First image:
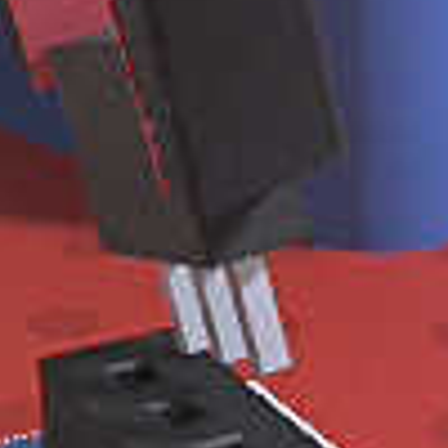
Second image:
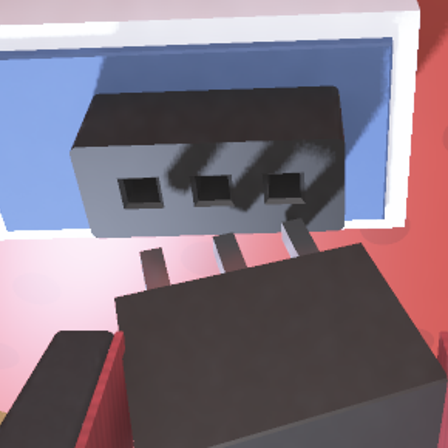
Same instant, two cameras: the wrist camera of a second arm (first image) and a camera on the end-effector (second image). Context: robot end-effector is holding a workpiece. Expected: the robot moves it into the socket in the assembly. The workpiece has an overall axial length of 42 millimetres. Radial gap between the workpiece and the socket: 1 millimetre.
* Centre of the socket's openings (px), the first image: (183, 410)
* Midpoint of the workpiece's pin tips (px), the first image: (232, 357)
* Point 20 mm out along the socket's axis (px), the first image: (178, 257)
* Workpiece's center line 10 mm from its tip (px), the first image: (211, 279)
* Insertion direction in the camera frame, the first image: [0.04, 0.93, 0.36]
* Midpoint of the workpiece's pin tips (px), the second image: (223, 242)
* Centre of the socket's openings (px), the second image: (212, 191)
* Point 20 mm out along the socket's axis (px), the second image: (200, 285)
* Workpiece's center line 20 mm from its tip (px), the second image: (254, 327)
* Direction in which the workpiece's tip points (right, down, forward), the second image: [-0.31, -0.42, 0.85]
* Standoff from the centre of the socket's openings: 4.5 mm
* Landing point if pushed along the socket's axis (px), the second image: (225, 223)
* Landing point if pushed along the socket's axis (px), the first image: (233, 391)

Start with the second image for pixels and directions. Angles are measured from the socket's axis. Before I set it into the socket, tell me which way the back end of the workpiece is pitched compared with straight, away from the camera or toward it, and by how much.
Toward the camera by 9.9°

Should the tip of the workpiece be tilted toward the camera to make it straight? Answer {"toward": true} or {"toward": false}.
{"toward": true}

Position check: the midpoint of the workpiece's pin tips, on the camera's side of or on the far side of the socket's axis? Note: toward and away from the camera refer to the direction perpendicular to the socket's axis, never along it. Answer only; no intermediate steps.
Far side

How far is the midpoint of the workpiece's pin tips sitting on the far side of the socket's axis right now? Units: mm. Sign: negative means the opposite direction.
+7.2

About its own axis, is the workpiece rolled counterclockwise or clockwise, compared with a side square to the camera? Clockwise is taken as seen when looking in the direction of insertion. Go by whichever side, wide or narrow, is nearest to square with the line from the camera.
Clockwise

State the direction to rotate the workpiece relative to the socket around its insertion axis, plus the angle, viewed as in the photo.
counterclockwise, 2.8°

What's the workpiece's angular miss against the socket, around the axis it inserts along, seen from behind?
2.8 degrees clockwise

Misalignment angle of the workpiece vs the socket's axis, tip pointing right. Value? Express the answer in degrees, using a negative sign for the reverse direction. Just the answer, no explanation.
-16.4

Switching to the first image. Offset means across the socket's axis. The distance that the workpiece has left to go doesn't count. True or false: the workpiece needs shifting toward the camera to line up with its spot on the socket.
True

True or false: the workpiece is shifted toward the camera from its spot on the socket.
False
